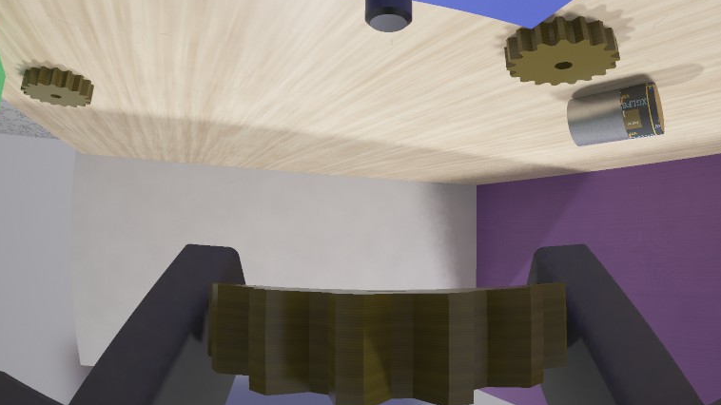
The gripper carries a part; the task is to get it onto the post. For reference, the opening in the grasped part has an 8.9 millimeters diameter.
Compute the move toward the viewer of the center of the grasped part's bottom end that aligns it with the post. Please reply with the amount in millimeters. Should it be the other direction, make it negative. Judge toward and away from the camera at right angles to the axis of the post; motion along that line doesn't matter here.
0.0

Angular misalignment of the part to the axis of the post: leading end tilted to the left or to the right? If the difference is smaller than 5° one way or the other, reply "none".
none

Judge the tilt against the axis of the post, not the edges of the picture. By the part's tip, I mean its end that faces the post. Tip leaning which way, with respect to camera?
Away from the camera.

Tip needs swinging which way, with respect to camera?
Toward the camera.
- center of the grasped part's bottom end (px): [387, 291]
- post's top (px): [388, 23]
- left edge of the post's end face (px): [370, 23]
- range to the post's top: 6.9 cm
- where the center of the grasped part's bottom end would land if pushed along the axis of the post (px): [389, 23]
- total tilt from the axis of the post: 11°
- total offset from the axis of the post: 0.1 mm
